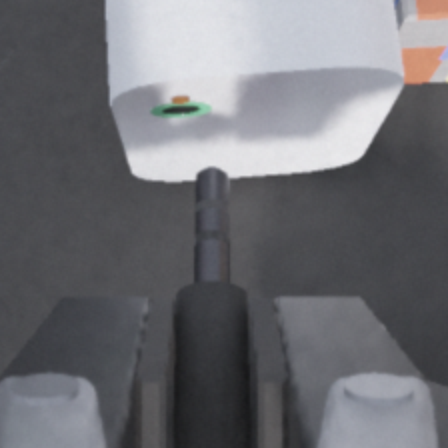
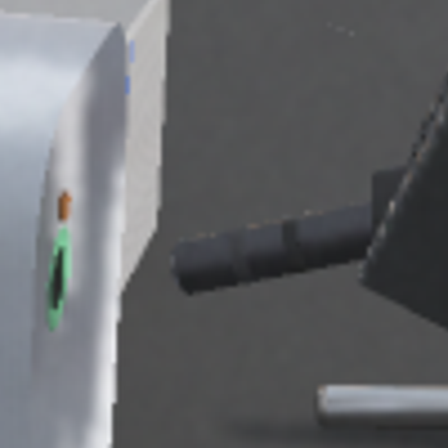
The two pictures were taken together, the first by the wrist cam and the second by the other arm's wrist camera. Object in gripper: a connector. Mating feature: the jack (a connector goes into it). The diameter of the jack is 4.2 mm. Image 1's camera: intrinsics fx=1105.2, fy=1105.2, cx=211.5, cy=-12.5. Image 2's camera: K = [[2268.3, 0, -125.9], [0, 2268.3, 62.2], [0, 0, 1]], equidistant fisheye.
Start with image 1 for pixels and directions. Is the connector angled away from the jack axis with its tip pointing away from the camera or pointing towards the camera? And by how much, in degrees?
away, 20°

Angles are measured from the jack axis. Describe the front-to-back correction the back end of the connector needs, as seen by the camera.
Leaning away from the camera

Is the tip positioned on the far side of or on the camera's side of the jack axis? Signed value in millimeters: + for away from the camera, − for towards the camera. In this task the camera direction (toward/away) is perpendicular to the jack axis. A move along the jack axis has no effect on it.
0

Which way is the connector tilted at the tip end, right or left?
Right
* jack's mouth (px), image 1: (181, 109)
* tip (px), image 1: (212, 172)
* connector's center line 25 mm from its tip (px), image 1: (212, 411)
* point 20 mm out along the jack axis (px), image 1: (194, 301)
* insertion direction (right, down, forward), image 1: [-0.08, -0.93, 0.36]
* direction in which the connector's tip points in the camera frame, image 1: [0.00, -0.75, 0.66]
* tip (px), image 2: (176, 269)
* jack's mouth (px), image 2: (58, 278)
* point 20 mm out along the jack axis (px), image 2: (375, 314)
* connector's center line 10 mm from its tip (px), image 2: (326, 238)
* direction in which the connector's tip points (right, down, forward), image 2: [-0.88, 0.22, 0.42]
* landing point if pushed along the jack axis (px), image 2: (67, 256)
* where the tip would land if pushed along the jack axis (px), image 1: (206, 106)

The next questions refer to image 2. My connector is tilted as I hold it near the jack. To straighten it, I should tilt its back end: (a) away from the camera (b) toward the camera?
a

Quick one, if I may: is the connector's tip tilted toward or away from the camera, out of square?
Away

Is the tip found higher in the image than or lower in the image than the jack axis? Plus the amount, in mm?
higher, 1 mm

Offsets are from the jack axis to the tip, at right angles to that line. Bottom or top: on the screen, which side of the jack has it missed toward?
top
